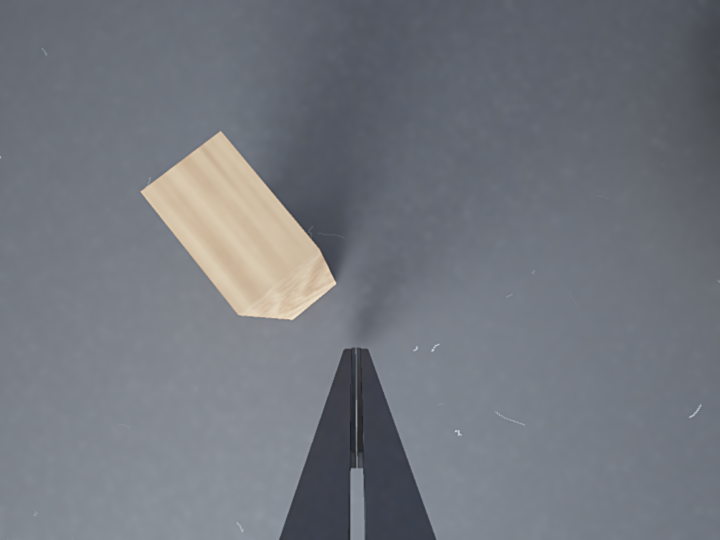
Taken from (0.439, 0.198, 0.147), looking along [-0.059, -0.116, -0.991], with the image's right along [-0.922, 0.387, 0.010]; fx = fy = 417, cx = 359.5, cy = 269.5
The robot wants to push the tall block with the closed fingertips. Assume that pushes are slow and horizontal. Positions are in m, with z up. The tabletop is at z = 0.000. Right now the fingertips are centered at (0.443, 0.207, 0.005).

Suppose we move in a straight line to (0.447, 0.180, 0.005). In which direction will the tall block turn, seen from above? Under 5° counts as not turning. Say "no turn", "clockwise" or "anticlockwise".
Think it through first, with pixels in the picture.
The push goes from (356, 354) to (315, 284).
In the picture, it goes mostly up.
The center of mass is at (266, 251). Projected to the push's height, it's at (284, 265).
The push's line passes right of the center of mass.
Pushing up, right of the center of mass, turns it counterclockwise.
Answer: anticlockwise
